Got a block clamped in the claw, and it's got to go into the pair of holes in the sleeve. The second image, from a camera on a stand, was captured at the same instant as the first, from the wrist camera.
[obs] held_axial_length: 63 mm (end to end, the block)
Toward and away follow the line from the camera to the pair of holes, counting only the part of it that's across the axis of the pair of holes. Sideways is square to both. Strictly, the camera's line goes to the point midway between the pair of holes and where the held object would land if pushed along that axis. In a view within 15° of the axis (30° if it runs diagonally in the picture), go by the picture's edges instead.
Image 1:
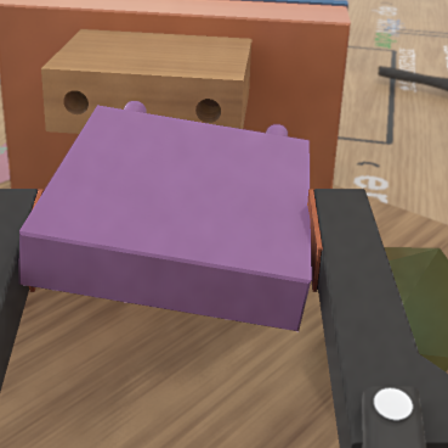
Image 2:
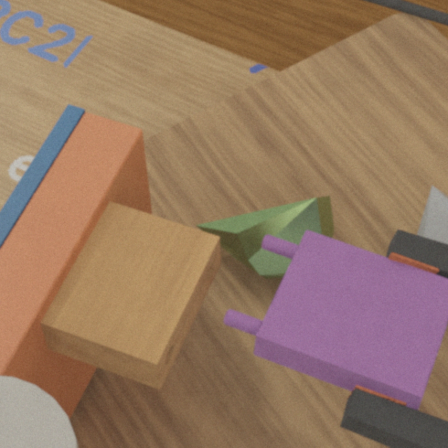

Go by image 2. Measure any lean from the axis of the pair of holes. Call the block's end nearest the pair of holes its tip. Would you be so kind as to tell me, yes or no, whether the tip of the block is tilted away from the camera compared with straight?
No
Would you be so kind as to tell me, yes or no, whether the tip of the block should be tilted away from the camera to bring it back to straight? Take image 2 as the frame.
Yes
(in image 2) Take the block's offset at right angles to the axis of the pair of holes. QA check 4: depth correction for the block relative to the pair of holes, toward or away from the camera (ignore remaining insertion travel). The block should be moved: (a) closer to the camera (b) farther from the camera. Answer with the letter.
a
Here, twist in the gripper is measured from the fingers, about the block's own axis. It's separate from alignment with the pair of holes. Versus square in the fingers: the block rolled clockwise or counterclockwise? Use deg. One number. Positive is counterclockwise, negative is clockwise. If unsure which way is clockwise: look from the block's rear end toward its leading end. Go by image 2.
-8
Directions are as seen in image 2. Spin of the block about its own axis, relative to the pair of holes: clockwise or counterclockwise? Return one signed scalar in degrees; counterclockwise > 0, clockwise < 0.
-6
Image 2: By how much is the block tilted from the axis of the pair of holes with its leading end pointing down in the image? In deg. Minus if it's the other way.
-1
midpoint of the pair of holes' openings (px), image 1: [141, 106]
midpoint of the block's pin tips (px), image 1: [206, 121]
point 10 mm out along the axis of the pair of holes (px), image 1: [133, 121]
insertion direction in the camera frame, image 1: [0.09, -0.45, 0.89]
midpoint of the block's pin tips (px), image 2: [245, 277]
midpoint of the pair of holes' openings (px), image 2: [190, 311]
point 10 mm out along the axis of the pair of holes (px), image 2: [221, 322]
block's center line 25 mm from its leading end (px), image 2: [321, 305]
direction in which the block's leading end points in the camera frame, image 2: [-0.93, -0.32, 0.20]
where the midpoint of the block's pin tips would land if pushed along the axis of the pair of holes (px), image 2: [211, 266]
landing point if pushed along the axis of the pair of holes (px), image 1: [211, 104]
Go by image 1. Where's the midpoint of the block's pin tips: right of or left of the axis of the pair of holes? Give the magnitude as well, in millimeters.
15 mm right
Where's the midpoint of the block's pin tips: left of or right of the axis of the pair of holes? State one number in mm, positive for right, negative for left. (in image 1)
15
